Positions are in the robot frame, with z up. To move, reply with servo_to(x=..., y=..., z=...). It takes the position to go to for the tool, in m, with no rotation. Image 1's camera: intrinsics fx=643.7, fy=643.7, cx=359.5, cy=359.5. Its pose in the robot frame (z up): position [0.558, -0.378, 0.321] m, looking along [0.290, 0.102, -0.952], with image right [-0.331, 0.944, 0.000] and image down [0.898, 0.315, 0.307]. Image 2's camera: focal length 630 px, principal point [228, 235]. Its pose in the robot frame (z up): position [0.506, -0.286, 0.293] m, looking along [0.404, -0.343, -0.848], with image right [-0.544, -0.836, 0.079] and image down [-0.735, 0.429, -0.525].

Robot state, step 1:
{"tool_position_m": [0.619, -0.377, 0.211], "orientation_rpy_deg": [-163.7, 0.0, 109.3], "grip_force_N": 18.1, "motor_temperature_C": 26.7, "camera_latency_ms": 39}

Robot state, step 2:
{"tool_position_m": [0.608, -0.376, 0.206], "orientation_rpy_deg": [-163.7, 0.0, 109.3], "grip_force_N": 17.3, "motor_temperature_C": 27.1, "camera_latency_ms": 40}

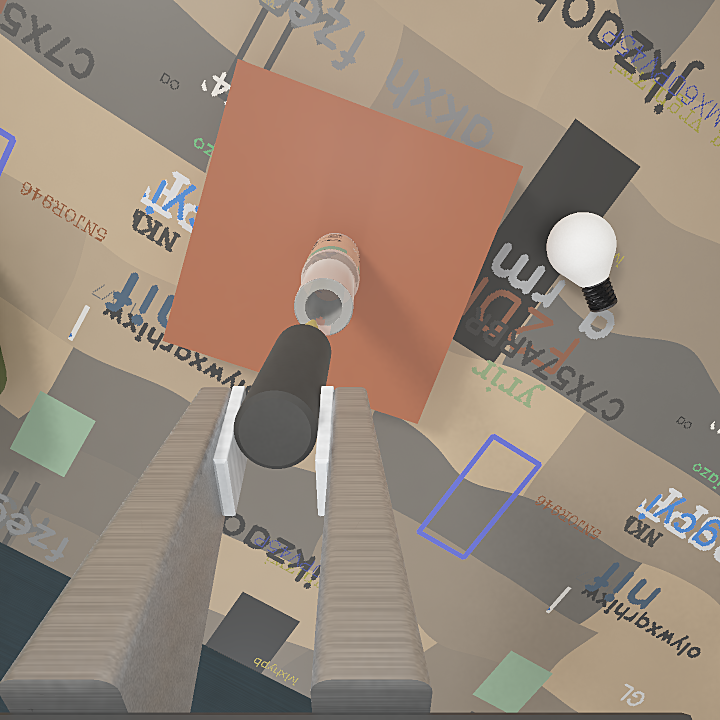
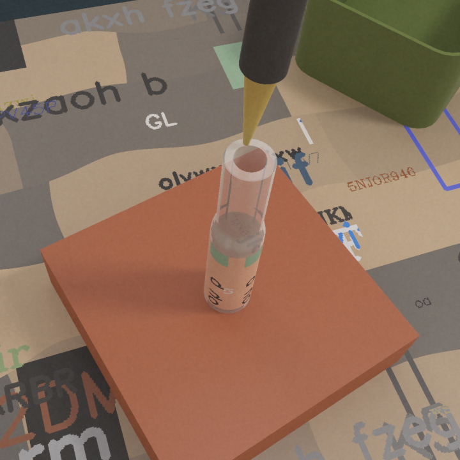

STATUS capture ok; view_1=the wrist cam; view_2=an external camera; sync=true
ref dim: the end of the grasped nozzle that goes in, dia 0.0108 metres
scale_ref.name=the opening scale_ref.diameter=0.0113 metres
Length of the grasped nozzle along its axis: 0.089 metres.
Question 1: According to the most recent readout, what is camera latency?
40 ms
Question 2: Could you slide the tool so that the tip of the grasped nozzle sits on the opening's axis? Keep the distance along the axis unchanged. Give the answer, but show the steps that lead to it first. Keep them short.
Now at [0.608, -0.376, 0.206]
Move by [-0.005, 0.002, 0.000]
x: 0.608 - 0.005 = 0.603
y: -0.376 + 0.002 = -0.374
z: 0.206 + 0.000 = 0.206
=> servo_to(x=0.603, y=-0.374, z=0.206)
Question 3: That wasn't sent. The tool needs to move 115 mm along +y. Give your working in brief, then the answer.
Now at [0.608, -0.376, 0.206]
Move by [0.000, 0.115, 0.000]
x: 0.608 + 0.000 = 0.608
y: -0.376 + 0.115 = -0.261
z: 0.206 + 0.000 = 0.206
=> servo_to(x=0.608, y=-0.261, z=0.206)
